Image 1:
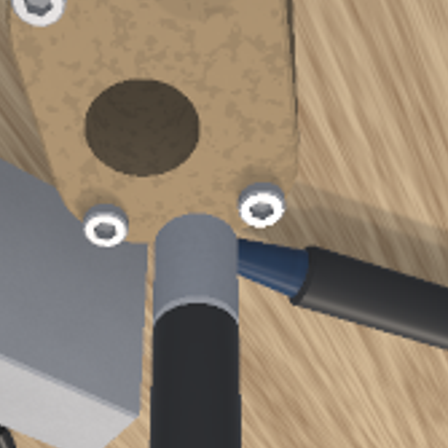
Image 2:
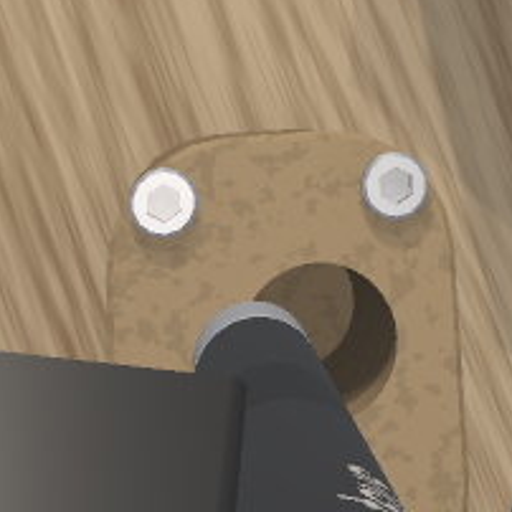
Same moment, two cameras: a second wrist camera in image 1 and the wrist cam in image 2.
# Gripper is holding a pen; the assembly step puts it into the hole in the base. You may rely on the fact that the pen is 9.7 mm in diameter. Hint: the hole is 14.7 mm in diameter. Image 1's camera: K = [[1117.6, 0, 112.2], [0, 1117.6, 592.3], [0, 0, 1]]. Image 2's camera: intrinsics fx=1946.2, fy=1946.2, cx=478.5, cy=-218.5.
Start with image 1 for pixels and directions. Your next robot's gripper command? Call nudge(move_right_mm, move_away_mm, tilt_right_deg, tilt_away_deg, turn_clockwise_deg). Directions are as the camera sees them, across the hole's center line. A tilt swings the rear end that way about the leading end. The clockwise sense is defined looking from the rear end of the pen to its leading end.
nudge(-7.0, 0.1, -1, 0, 0)
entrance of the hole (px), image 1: x=142, y=129
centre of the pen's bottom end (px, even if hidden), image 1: x=195, y=238
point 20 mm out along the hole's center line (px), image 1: x=135, y=245
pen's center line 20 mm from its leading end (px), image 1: x=195, y=372
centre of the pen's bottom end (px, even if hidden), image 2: x=251, y=360
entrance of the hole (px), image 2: x=318, y=344
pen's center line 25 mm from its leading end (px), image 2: x=262, y=402
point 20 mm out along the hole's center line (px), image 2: x=337, y=370
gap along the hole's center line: 19 mm
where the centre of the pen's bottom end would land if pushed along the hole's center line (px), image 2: x=242, y=336
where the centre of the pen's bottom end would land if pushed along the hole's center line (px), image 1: x=198, y=130
